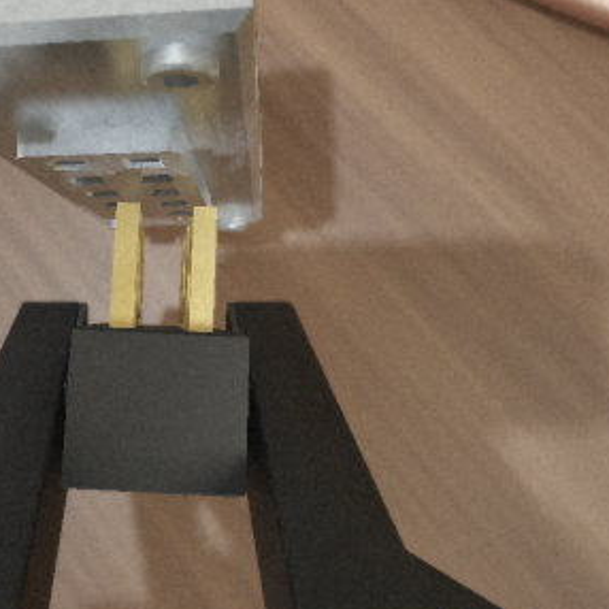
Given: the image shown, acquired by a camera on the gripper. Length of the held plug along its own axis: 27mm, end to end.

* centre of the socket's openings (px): [133, 193]
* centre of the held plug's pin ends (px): [165, 225]
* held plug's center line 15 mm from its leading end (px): [159, 345]
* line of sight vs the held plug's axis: 83°
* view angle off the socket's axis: 79°
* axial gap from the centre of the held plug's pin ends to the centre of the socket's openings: 4 mm
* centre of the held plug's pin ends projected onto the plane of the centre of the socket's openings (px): [165, 196]

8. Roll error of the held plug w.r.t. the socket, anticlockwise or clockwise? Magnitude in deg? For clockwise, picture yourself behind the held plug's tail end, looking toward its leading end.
9° clockwise

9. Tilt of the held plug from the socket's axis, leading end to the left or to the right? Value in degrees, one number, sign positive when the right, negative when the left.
3

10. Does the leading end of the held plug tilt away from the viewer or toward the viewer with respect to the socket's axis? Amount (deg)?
1° toward

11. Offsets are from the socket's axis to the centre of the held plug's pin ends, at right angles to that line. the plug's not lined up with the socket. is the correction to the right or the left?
to the left

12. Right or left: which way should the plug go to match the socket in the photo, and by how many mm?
Left, 4 mm
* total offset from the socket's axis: 4 mm
